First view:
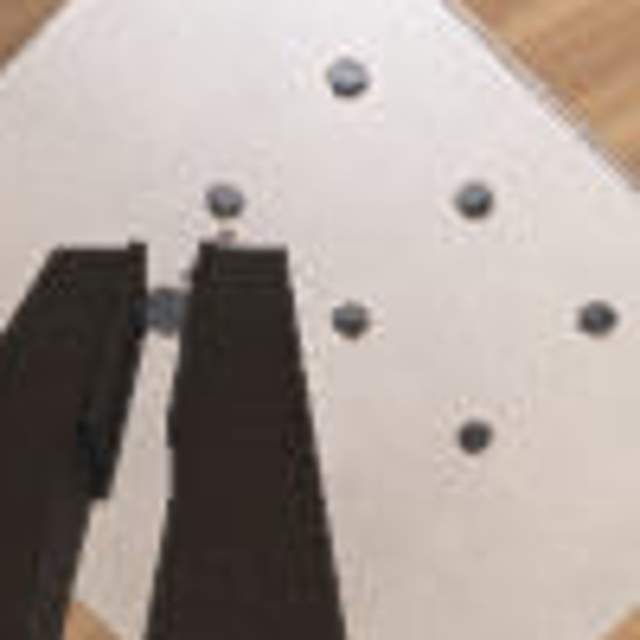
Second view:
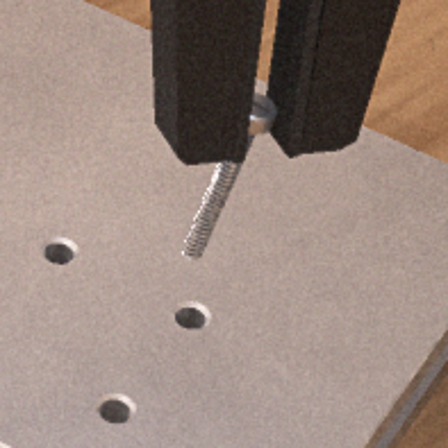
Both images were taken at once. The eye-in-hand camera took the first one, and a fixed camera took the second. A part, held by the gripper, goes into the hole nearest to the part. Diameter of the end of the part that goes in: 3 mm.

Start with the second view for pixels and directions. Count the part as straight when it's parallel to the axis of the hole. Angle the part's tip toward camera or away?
away
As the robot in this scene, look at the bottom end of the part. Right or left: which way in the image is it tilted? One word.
left
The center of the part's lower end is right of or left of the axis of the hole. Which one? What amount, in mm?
Left, 2.1 mm
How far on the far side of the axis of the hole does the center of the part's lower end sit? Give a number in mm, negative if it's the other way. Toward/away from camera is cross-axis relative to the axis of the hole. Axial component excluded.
0.9
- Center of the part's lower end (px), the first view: (229,241)
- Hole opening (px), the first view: (223,204)
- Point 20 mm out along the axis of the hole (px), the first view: (206,250)
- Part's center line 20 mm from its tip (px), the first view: (181,297)
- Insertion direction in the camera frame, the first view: [0.00, -0.21, 0.98]
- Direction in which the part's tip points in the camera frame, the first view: [0.16, -0.24, 0.96]
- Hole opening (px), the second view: (191,315)
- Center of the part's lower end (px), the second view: (191,253)
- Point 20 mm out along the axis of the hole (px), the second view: (219,207)
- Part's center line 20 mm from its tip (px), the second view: (243,134)
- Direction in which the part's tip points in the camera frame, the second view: [-0.18, 0.62, 0.76]
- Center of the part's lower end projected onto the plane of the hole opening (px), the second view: (177,307)
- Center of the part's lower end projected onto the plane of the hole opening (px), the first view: (236,218)
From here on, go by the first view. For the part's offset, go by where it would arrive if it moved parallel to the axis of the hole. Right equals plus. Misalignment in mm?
1.5 mm
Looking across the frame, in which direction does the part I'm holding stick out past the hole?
To the right.
